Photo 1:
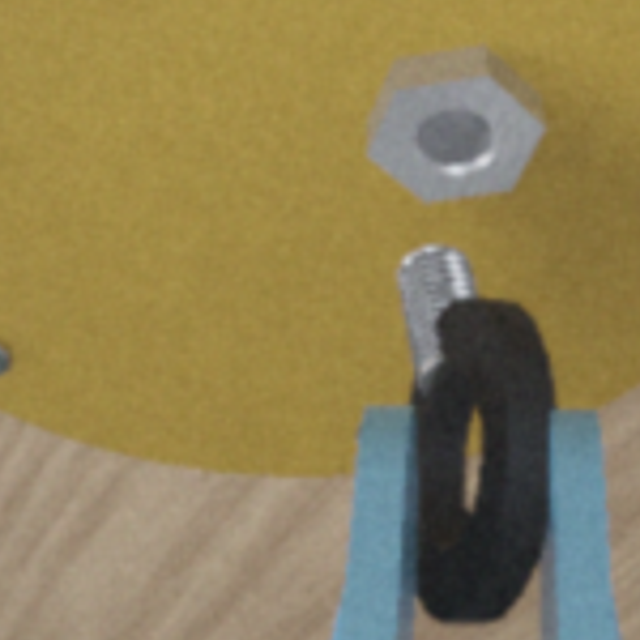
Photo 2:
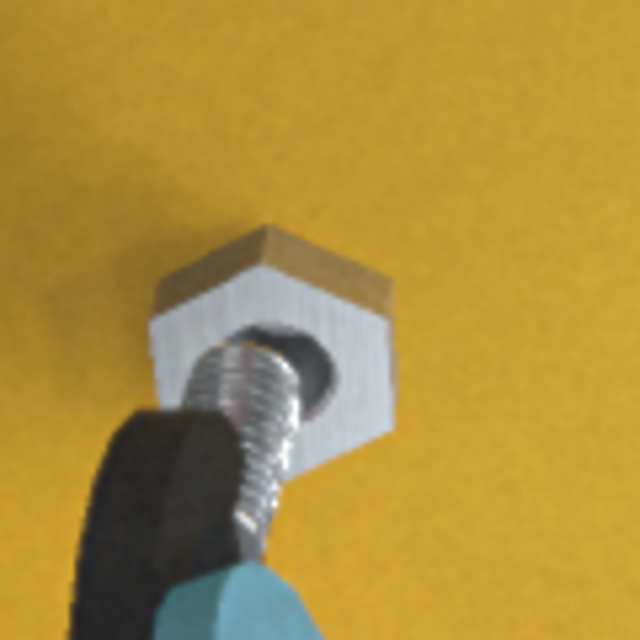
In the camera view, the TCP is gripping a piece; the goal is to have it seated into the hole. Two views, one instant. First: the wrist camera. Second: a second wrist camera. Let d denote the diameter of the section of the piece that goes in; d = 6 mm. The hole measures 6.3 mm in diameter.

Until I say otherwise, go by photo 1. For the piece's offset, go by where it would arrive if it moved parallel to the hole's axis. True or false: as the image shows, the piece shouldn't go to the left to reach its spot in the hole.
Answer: True
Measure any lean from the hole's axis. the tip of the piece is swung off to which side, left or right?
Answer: left
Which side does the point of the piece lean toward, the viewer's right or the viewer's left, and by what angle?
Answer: The viewer's left, 6°
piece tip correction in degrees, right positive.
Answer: 6
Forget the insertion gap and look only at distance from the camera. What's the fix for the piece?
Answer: Move it toward the camera.
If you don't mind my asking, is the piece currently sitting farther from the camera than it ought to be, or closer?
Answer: farther
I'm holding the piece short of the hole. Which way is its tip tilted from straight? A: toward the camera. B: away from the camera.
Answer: B
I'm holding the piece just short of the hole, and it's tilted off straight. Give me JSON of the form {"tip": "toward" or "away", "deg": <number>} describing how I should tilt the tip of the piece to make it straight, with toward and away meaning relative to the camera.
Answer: {"tip": "toward", "deg": 2}
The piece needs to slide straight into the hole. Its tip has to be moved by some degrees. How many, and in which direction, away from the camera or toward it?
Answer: 2 degrees, toward the camera.
